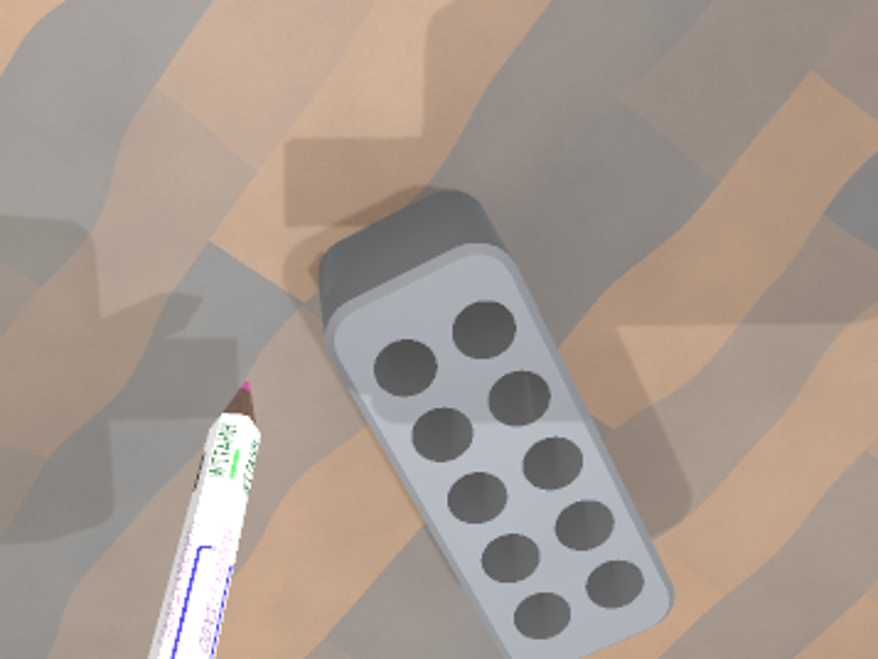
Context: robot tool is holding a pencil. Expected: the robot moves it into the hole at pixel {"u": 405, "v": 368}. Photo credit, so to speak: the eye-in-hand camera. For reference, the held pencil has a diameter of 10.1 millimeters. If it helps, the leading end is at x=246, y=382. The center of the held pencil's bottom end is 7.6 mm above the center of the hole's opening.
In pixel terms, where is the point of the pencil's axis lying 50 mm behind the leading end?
x=205, y=557

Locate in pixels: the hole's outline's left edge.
x=373, y=371

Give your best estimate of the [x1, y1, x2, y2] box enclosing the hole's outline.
[373, 339, 437, 396]

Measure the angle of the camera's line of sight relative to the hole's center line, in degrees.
27 degrees

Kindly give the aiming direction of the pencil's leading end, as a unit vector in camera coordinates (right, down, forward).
[0.10, -0.52, 0.85]

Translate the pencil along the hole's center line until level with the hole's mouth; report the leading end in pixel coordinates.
x=247, y=366

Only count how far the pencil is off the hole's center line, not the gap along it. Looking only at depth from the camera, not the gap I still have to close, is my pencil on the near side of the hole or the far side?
It's on the near side.

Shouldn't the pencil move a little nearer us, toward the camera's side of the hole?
No

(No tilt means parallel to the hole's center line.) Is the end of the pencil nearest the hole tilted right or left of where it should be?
right

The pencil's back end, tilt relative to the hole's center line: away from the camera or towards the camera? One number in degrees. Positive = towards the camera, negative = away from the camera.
-9

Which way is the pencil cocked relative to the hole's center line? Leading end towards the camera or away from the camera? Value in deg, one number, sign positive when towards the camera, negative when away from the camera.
+9
